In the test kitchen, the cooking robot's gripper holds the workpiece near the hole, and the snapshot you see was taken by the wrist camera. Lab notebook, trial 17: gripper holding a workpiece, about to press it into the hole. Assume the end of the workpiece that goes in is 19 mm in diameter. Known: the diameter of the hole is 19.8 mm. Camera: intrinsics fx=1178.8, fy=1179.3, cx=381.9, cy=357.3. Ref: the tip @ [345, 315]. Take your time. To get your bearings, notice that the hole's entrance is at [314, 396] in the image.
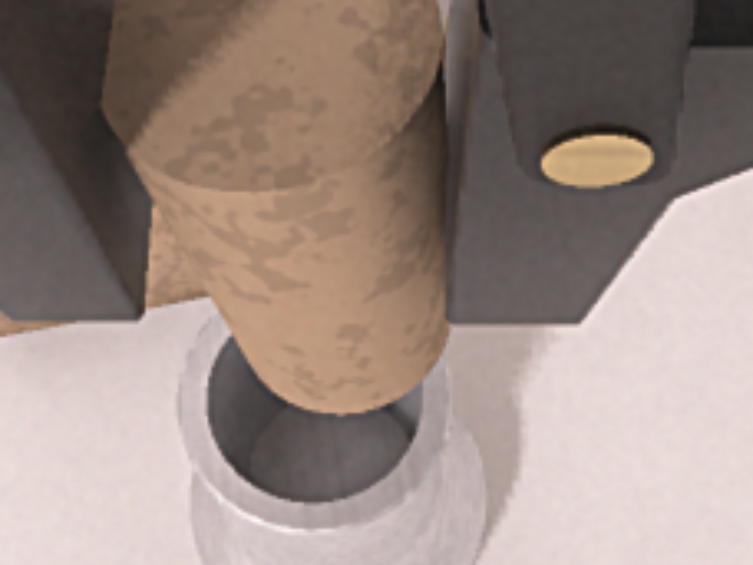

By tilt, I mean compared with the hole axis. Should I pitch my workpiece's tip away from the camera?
Yes.
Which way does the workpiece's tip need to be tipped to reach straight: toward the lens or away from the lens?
Away from the lens, by 9°.
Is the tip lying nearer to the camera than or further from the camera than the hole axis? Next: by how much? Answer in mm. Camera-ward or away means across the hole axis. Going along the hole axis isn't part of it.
2.9 mm further
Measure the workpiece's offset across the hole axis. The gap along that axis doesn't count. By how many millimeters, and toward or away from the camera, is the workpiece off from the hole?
2.9 mm away from the camera.
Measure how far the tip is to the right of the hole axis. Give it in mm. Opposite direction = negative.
3.8
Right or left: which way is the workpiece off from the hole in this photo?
It's off to the right.
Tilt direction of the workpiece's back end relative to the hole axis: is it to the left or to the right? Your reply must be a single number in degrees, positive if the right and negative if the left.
-4
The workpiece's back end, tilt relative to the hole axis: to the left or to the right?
left
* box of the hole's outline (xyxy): [206, 294, 423, 503]
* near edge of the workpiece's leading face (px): [361, 411]
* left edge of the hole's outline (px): [207, 414]
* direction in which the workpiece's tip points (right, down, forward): [0.11, 0.43, 0.90]
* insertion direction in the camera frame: [0.01, 0.31, 0.95]
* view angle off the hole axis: 16°
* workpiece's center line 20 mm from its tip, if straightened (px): [334, 213]
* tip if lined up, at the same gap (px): [305, 356]
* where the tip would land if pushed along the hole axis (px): [350, 359]
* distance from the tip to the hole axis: 4.8 mm
